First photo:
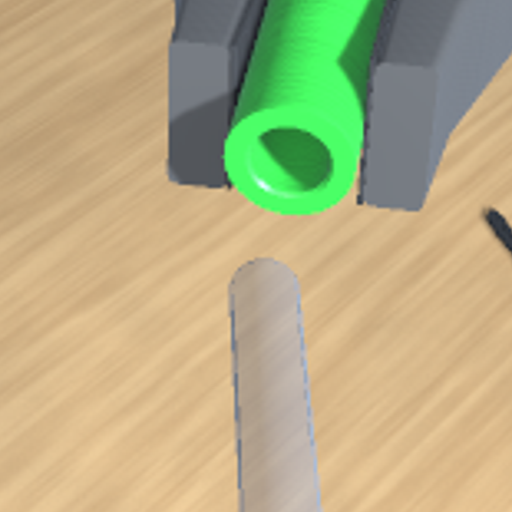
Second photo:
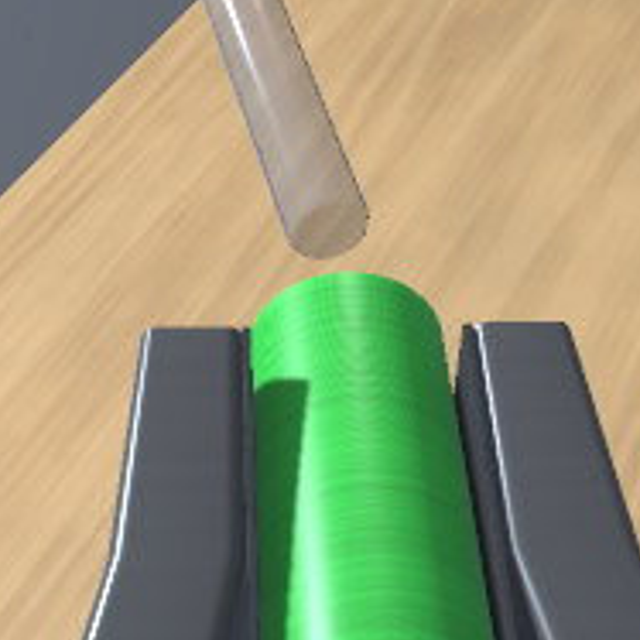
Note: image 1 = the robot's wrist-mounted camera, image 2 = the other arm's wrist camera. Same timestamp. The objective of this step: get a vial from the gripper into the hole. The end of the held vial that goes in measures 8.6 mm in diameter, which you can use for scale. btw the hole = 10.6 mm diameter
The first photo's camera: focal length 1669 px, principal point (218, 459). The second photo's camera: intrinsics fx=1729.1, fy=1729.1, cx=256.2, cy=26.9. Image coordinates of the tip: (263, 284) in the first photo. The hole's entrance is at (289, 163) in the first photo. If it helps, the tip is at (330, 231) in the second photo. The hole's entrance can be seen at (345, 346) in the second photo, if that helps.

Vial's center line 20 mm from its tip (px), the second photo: (281, 102)
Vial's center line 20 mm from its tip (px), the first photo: (271, 388)
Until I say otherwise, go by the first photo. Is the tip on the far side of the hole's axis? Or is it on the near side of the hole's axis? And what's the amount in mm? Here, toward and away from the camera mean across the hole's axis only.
3 mm to the far side
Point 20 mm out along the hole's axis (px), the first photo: (263, 264)
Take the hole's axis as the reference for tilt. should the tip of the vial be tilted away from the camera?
no
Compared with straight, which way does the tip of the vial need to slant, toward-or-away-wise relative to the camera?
Toward the camera
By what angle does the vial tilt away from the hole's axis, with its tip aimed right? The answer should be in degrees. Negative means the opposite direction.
-11
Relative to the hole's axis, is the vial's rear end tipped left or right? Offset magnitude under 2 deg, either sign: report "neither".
Right
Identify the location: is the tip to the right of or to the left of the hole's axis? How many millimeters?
1 mm right
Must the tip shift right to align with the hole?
No
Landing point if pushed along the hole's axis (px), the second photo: (343, 373)
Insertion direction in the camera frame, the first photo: [0.19, -0.73, 0.65]
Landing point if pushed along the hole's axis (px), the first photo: (289, 183)
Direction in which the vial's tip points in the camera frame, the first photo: [-0.02, -0.67, 0.74]
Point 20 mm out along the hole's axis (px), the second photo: (332, 205)
